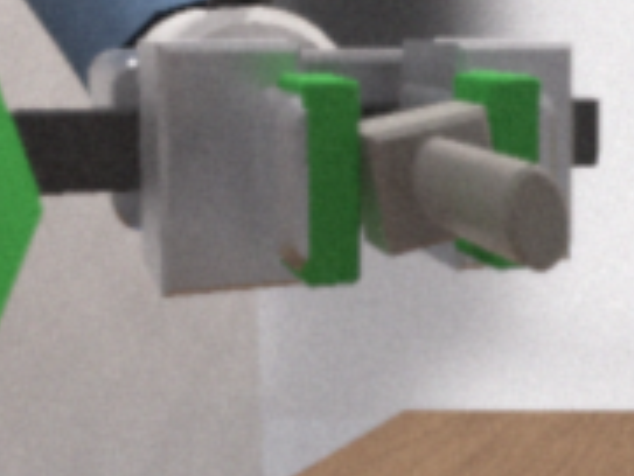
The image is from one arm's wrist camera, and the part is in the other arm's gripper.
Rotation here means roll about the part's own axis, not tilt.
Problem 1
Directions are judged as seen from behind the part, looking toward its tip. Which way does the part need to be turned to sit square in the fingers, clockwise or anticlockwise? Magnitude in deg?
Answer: Anticlockwise, 11°
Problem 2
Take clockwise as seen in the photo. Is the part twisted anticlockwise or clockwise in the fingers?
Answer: Anticlockwise
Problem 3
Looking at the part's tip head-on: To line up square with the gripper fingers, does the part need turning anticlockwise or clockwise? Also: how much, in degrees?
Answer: Clockwise, 11°
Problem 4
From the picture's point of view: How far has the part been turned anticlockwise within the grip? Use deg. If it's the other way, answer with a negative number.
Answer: 11
